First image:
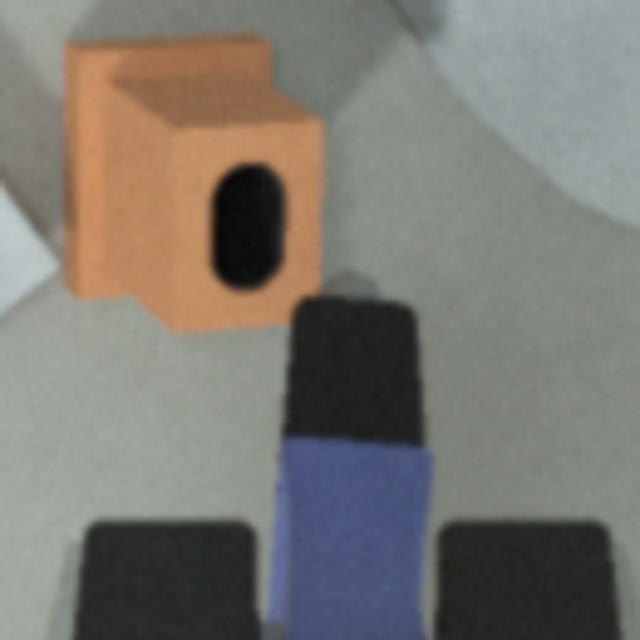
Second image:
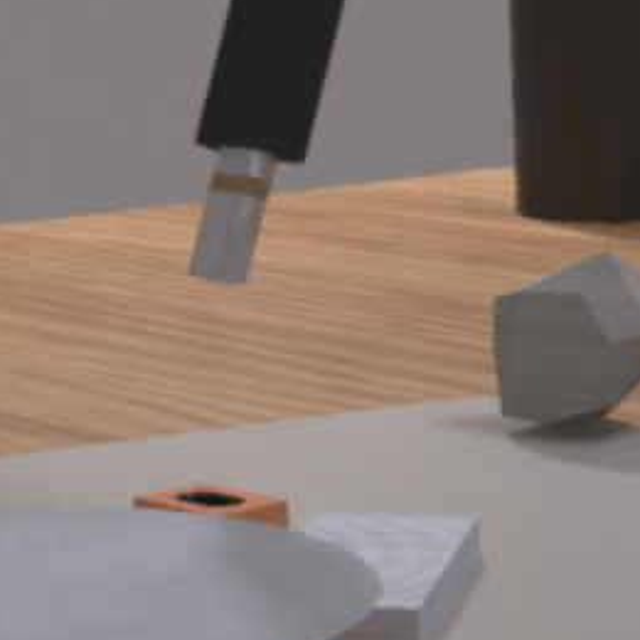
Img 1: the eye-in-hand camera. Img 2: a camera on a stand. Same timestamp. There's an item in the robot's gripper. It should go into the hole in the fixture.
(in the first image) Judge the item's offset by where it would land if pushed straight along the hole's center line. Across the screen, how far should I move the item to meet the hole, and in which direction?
2.4 mm to the right
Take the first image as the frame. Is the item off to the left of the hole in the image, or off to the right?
It's off to the left.
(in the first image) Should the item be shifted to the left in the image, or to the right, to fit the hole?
It should be shifted to the right.
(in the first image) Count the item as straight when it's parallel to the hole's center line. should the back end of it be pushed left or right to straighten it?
right
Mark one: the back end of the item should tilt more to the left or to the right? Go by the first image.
right
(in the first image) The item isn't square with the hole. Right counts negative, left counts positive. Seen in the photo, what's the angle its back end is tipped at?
21°
